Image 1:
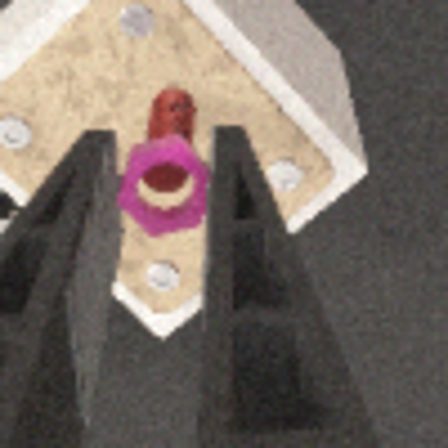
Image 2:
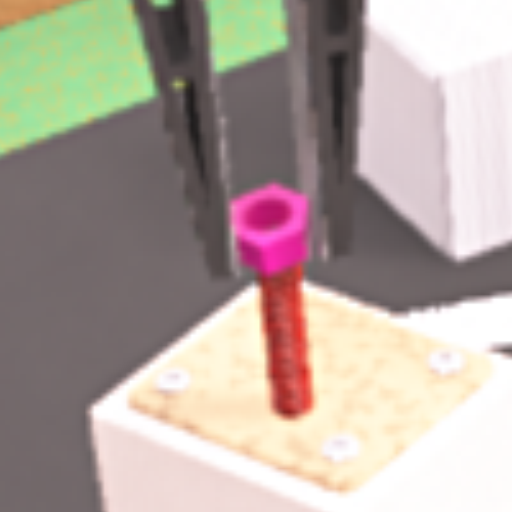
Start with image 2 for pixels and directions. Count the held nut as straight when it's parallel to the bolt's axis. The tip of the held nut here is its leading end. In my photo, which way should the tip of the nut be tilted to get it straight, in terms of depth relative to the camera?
Toward the camera
